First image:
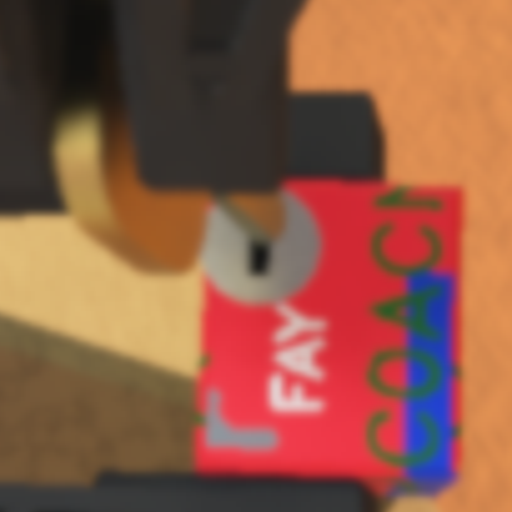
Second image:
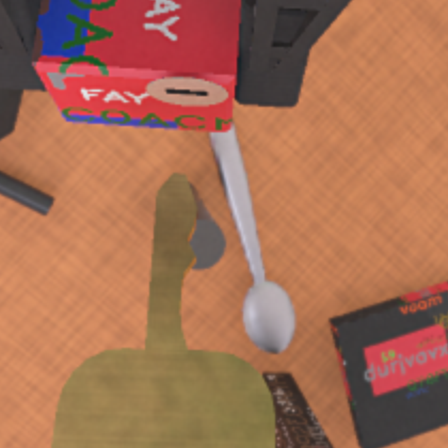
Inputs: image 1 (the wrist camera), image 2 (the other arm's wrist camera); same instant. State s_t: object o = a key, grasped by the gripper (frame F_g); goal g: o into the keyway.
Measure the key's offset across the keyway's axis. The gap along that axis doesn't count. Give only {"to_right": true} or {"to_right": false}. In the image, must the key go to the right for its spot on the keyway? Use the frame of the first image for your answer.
{"to_right": false}

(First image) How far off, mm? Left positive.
-1.4 mm

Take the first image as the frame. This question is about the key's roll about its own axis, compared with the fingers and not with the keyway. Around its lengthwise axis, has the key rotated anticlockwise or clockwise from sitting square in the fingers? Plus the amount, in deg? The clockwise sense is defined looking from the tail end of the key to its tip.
0.5° clockwise

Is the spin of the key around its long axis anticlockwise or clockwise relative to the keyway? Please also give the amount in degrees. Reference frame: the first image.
0.0°

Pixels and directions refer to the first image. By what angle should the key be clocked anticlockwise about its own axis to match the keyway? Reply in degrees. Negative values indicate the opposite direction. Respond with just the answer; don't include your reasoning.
0.0

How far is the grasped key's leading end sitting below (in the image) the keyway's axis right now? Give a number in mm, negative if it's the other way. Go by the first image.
0.2

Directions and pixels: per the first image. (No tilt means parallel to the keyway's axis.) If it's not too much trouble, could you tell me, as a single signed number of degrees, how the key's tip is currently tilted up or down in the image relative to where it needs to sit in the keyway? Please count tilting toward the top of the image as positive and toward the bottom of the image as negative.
-3.2°
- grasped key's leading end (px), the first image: (276, 219)
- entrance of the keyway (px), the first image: (259, 244)
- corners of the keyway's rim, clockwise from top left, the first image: (250, 213), (271, 214), (269, 276), (247, 275)
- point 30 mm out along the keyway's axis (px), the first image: (262, 171)
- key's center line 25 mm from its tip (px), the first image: (195, 137)
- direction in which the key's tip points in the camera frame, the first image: [0.28, 0.31, 0.91]
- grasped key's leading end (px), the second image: (179, 176)
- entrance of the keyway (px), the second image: (187, 92)
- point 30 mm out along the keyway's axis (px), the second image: (168, 304)
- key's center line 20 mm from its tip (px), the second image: (171, 314)
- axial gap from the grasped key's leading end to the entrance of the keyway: 12.3 mm
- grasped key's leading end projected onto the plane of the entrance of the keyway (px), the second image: (186, 95)
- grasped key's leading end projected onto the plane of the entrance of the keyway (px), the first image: (274, 246)

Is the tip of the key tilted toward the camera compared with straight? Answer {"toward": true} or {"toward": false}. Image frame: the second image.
{"toward": false}

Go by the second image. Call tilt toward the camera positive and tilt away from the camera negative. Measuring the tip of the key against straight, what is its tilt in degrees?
-16.2°
